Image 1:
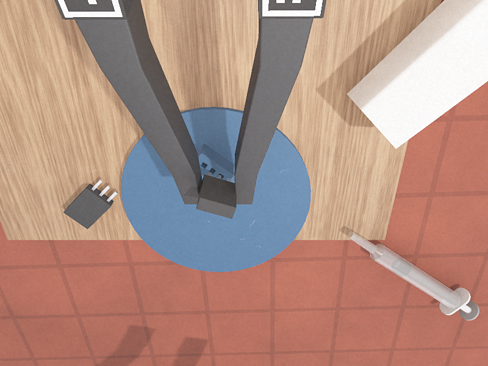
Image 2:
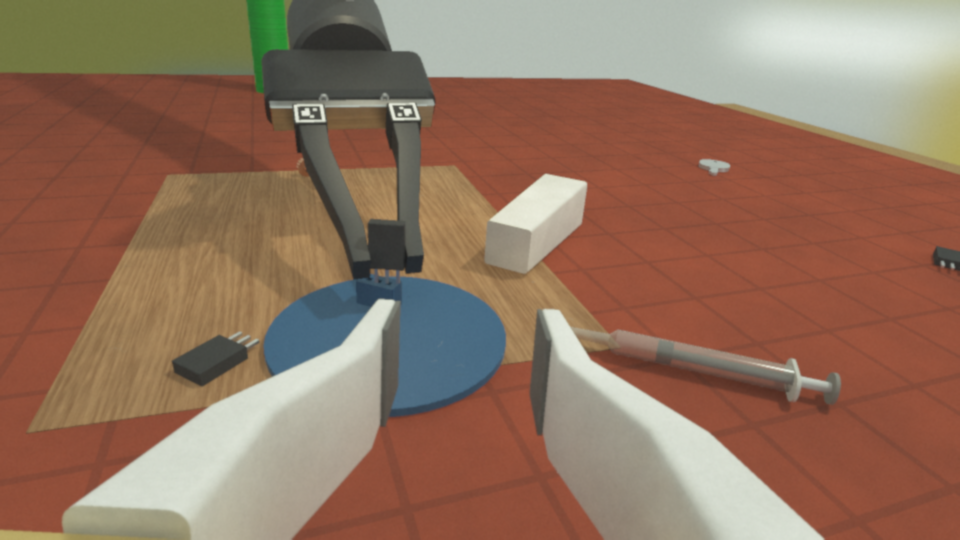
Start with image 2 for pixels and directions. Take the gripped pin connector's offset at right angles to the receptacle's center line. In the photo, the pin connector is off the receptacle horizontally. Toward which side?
The right side

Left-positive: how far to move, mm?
3.9 mm

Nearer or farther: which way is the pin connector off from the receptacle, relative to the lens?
Nearer

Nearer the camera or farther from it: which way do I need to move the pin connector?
Farther from it.

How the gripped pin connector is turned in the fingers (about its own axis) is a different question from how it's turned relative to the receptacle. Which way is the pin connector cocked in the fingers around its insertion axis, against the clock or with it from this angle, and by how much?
With the clock, 19°

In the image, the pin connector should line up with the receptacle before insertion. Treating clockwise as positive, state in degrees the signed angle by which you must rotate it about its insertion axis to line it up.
+19°

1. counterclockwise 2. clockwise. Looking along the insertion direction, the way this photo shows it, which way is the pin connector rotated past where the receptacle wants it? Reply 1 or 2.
1
